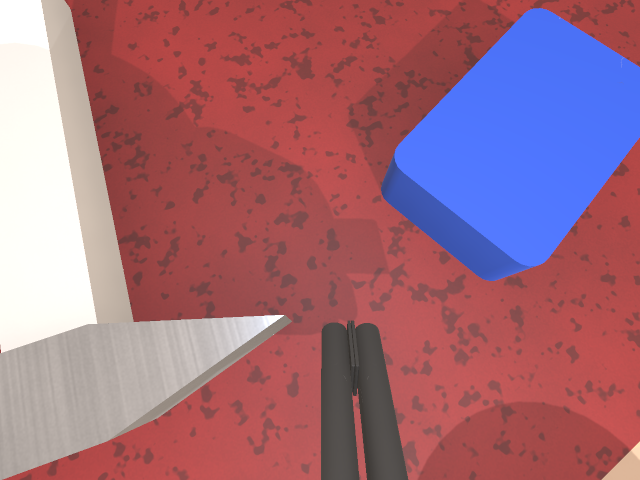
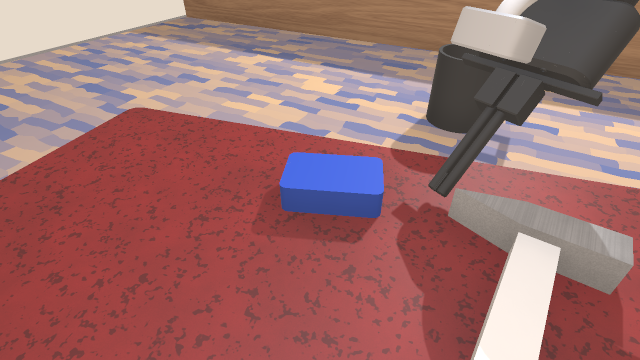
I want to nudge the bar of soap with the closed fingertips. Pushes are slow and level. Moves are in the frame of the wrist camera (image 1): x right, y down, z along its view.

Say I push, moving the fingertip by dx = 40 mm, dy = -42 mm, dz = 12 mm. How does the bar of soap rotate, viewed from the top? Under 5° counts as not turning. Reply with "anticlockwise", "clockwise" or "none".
none
